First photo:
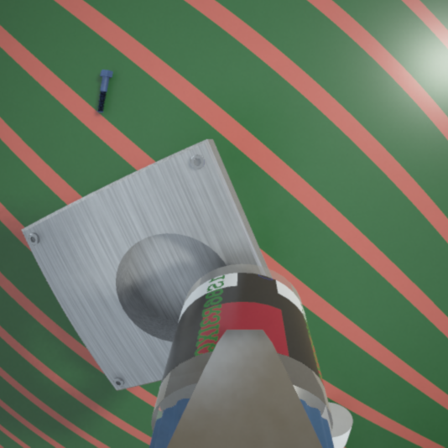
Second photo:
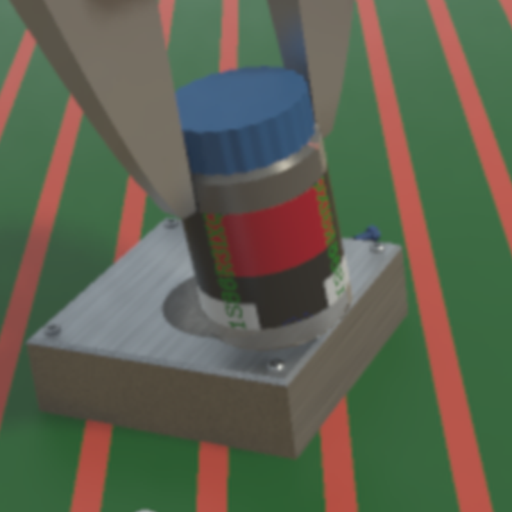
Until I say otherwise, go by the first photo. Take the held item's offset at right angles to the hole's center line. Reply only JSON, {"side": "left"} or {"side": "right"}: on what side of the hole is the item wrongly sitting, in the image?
{"side": "right"}
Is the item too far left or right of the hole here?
right
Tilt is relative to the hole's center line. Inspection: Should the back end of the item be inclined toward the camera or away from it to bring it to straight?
The back end should be inclined 5° toward the camera.
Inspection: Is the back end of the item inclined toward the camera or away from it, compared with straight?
The back end is inclined 5° away from the camera.
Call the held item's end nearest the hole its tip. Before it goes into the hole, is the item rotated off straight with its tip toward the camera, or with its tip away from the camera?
It's rotated with its tip toward the camera.
